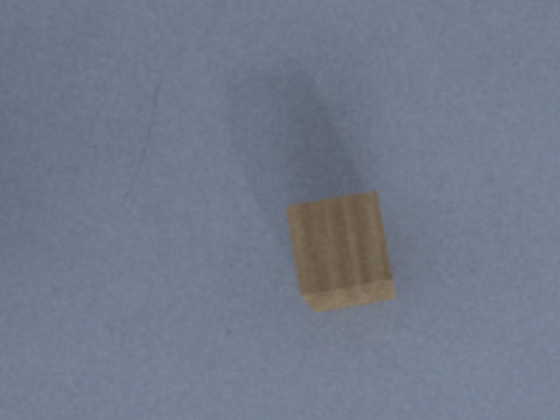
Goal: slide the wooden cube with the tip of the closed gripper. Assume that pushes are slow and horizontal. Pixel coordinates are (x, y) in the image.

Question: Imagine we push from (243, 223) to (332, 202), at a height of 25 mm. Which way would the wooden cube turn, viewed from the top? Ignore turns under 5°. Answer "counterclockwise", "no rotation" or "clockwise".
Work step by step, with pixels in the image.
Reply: In the image, it goes mostly right.
The center of mass is at (343, 254). Projected to the push's height, it's at (340, 247).
The push's line passes above the center of mass.
Pushing right, above the center of mass, turns it clockwise.
Answer: clockwise
